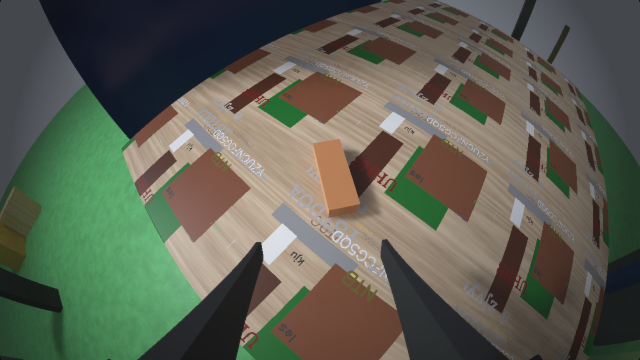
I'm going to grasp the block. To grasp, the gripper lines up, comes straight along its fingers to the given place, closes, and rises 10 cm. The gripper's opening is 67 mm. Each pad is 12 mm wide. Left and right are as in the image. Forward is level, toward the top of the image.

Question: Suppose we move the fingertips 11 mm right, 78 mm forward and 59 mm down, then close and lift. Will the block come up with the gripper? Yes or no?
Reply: No

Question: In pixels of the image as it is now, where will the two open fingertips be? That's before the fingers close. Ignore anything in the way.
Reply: [298, 181] and [369, 180]

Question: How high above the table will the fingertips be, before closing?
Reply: 27 mm

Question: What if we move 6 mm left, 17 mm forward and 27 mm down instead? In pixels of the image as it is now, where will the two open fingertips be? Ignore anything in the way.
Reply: [265, 234] and [361, 232]

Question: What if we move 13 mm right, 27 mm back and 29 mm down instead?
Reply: [291, 298] and [393, 294]

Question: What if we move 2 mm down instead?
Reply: [263, 250] and [380, 248]

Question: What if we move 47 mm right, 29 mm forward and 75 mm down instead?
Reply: [337, 237] and [408, 232]
